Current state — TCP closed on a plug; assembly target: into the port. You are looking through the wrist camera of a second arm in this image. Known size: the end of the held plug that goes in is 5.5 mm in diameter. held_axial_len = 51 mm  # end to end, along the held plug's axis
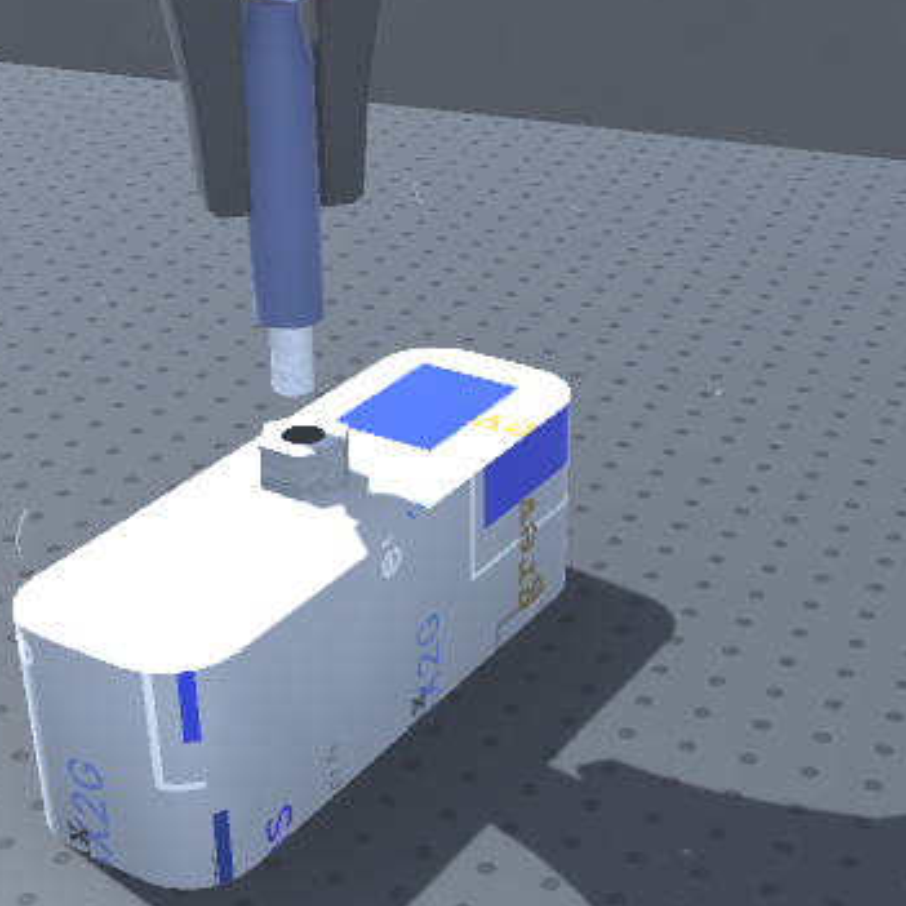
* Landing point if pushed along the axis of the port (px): (296, 431)
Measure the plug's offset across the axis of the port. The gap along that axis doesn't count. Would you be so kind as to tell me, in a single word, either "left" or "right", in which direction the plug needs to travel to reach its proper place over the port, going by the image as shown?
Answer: right
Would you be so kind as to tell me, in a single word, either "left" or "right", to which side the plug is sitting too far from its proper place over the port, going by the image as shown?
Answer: left
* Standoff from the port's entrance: 5.7 mm
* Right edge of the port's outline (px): (326, 433)
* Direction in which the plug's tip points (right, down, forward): [0.01, 0.84, 0.54]
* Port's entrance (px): (303, 434)
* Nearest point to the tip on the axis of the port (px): (301, 396)
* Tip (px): (294, 392)
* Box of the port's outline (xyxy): [281, 424, 326, 445]
